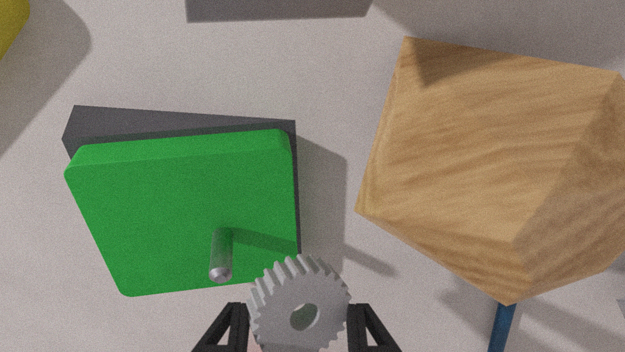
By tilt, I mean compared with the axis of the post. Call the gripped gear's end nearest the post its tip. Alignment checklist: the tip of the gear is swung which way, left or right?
left
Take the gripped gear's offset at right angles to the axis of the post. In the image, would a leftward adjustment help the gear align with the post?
Yes
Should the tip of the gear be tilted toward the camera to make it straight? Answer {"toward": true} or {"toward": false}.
{"toward": true}
